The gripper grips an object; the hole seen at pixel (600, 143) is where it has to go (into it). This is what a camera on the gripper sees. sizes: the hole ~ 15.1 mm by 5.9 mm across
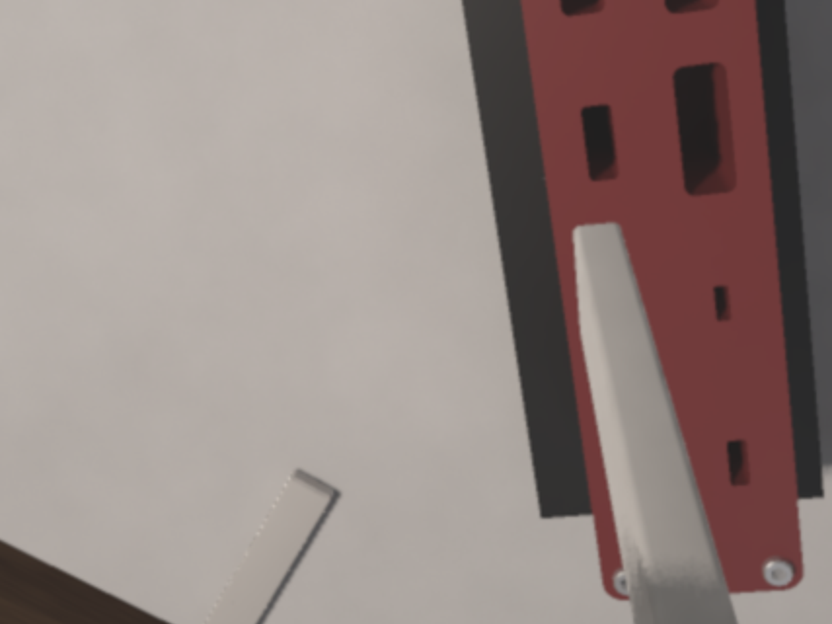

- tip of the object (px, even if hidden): [599, 277]
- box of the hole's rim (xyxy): [579, 103, 619, 182]
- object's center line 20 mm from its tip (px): [628, 402]
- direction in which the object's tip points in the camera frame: [0.00, -0.38, 0.92]
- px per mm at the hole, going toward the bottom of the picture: 5.0
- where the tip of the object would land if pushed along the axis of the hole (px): [578, 108]

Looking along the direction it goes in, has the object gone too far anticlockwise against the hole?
No

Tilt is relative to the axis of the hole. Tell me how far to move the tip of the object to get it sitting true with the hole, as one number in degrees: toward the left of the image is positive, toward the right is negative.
-5°

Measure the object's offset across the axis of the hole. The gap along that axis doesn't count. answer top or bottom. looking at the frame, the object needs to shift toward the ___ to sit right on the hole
bottom

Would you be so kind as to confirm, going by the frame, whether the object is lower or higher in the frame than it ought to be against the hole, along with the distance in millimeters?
Higher, 6.8 mm

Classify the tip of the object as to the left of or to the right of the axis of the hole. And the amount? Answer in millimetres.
4.2 mm left

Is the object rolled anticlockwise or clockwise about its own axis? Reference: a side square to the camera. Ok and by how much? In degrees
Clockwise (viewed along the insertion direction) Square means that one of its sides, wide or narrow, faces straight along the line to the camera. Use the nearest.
8° clockwise

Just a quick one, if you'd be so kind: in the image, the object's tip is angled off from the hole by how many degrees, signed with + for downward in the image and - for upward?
-9°

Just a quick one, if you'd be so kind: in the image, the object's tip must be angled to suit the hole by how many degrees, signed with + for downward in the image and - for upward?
+9°
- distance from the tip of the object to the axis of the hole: 8.0 mm
